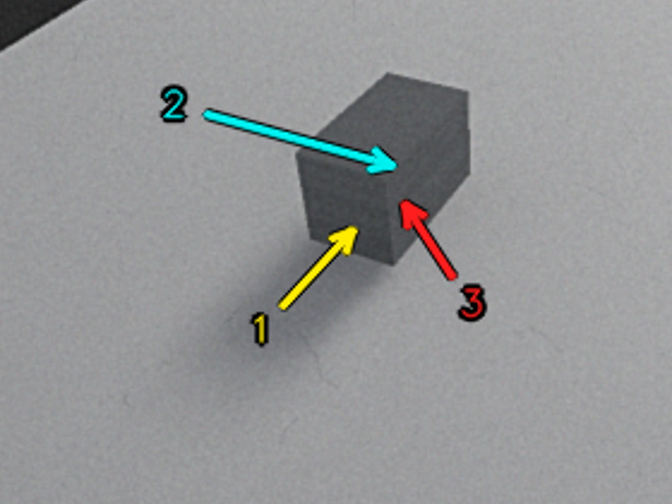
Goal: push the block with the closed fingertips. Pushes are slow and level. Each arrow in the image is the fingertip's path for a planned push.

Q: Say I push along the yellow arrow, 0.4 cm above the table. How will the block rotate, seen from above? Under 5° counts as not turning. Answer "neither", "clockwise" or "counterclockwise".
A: neither
